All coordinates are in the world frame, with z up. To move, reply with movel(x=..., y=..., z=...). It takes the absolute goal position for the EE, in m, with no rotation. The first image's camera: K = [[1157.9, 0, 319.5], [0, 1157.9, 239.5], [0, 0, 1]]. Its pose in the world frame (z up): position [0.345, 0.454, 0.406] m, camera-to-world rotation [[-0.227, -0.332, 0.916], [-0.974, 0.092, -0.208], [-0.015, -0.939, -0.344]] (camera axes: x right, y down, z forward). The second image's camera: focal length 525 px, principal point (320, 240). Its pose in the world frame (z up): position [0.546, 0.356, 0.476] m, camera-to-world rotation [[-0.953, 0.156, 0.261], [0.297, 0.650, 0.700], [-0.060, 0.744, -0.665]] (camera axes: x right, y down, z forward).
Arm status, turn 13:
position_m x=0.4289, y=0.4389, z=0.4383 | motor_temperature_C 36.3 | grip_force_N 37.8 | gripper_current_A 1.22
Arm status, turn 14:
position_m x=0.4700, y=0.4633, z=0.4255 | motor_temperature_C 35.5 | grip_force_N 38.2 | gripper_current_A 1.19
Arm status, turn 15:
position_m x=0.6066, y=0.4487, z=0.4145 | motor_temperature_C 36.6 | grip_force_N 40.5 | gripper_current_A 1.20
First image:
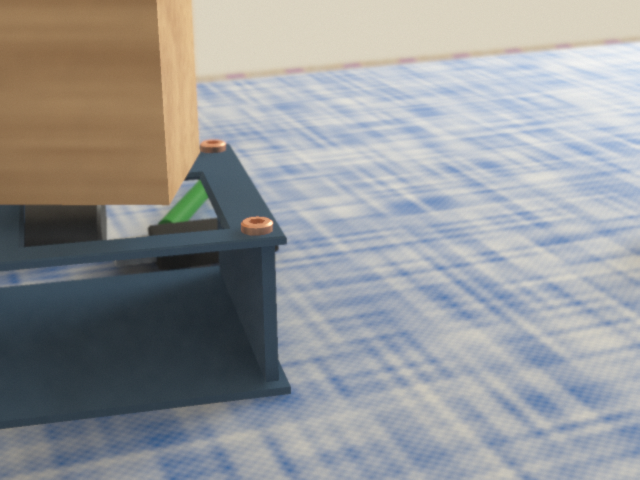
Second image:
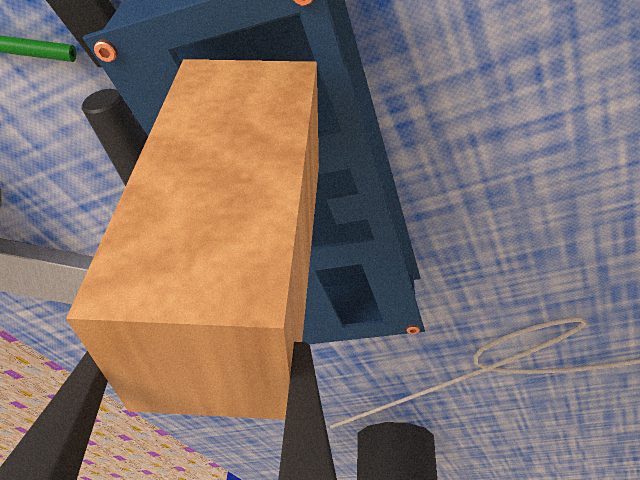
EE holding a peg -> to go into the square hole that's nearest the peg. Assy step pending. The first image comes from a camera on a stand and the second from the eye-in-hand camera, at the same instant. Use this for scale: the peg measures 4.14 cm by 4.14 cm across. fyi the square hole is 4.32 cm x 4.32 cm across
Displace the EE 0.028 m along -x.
movel(x=0.5786, y=0.4487, z=0.4145)
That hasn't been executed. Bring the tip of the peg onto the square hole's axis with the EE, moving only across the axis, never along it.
movel(x=0.6047, y=0.4442, z=0.4145)
